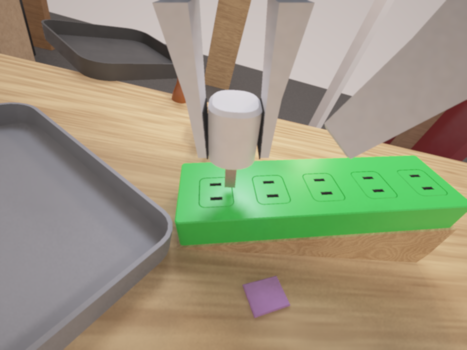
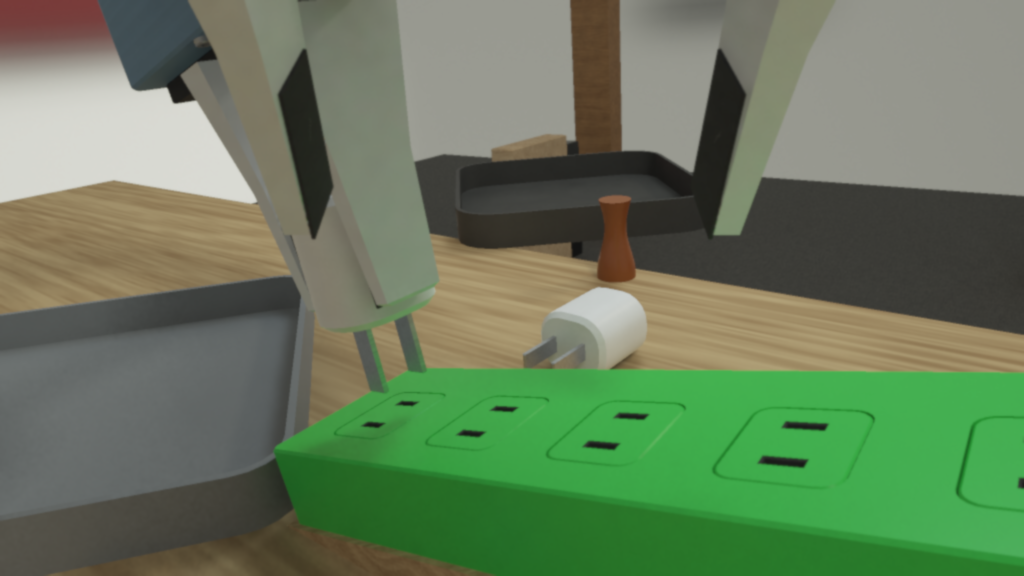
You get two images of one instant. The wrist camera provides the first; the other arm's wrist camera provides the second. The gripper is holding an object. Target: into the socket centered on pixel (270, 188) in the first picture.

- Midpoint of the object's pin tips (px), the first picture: (229, 179)
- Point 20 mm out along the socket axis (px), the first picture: (275, 164)
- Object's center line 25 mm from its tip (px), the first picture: (232, 145)
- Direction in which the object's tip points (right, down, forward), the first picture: [-0.06, 0.76, 0.65]
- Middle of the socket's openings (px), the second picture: (488, 420)
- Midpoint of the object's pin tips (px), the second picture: (399, 381)
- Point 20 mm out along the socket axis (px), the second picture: (465, 342)
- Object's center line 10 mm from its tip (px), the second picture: (389, 345)
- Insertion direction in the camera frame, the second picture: [0.26, 0.94, 0.20]
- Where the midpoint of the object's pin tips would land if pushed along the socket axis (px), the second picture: (410, 416)
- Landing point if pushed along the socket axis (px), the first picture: (229, 191)

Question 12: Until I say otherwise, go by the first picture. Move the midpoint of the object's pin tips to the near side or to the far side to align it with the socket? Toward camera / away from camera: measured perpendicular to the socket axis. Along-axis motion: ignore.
Far side

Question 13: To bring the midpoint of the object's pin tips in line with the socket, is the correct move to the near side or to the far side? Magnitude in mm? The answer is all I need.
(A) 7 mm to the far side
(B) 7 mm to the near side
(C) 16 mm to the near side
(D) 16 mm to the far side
A

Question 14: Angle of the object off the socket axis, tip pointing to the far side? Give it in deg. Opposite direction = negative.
-1

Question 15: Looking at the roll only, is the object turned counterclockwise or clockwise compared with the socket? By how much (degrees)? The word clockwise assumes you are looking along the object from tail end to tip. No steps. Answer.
5° clockwise

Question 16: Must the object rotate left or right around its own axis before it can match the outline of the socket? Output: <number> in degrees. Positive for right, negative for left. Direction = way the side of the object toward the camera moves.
5

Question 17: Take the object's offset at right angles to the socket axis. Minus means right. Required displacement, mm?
-26 mm

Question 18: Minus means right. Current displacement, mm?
26 mm

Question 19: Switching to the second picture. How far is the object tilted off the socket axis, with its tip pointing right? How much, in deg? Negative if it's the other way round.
-1

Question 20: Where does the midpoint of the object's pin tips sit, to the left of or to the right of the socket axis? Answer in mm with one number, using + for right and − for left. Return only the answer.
-18

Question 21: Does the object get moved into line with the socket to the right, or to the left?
right
